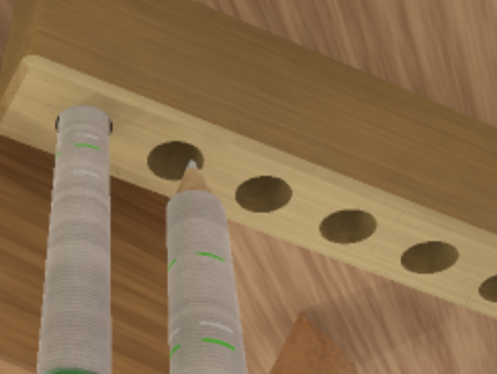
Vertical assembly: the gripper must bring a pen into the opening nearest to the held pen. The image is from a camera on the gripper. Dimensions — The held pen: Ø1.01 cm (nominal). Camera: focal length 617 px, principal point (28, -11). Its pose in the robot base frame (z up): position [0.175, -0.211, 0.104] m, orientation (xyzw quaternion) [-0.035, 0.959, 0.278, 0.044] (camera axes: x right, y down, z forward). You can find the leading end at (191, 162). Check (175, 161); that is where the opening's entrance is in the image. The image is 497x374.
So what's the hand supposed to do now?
Swing the pen's rear end 3° to the right and 8° further from the camera, pivoting on its leading end. Move the pen 3 mm to the left and 3 mm further from the camera. Then guide it straight in.
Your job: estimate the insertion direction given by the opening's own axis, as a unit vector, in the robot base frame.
[0.00, 0.00, -1.00]
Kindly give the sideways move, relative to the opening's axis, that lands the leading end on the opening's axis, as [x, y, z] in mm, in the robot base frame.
[2.3, 3.7, 0.0]
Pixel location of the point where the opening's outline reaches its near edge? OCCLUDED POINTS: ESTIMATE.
(172, 141)
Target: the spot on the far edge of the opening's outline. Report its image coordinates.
(178, 180)
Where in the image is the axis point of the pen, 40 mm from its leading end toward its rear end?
(206, 355)
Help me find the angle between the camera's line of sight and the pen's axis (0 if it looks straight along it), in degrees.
40°
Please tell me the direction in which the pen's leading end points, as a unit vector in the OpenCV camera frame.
[0.18, -0.42, 0.89]
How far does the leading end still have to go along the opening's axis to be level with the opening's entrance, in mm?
3 mm
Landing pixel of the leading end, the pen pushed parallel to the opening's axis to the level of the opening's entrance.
(189, 149)
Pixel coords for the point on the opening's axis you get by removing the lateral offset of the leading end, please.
(176, 174)
